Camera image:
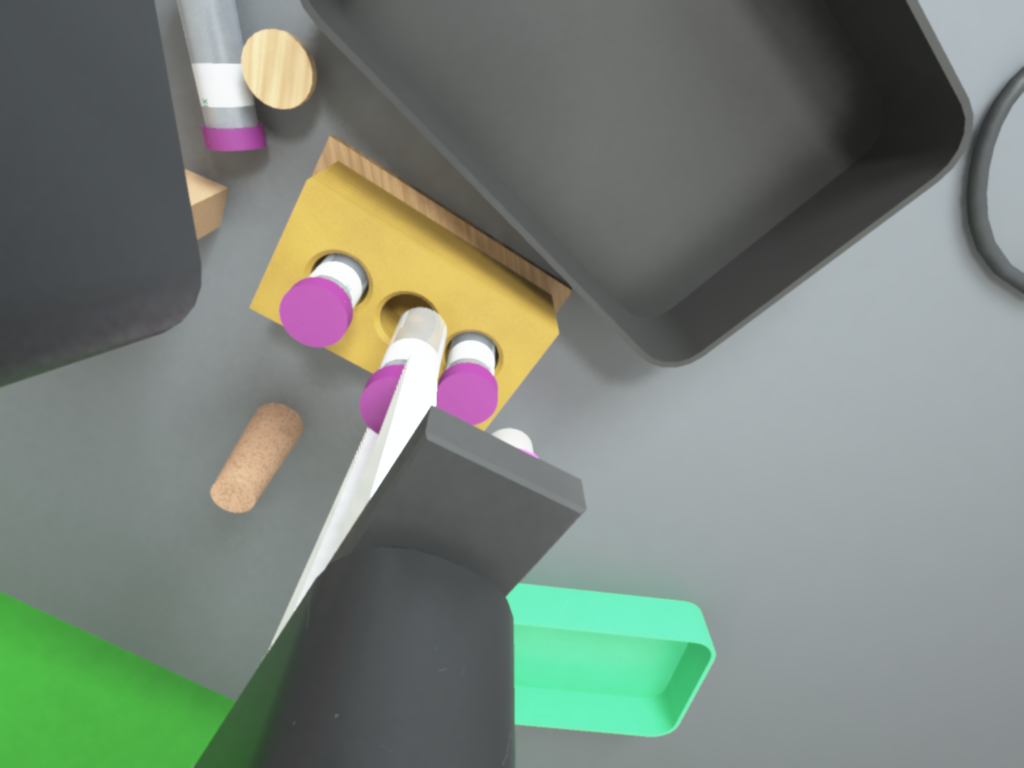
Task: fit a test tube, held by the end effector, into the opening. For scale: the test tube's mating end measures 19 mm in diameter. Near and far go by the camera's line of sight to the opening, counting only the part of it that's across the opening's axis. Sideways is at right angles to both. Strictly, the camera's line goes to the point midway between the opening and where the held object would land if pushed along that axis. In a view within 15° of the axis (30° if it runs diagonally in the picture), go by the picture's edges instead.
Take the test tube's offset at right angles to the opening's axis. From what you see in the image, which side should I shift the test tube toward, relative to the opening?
The left
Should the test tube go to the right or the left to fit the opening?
It should go to the left.
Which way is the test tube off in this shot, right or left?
It's off to the right.
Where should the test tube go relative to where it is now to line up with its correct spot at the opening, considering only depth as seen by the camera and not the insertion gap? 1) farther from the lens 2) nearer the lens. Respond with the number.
1
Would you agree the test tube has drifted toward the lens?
Yes
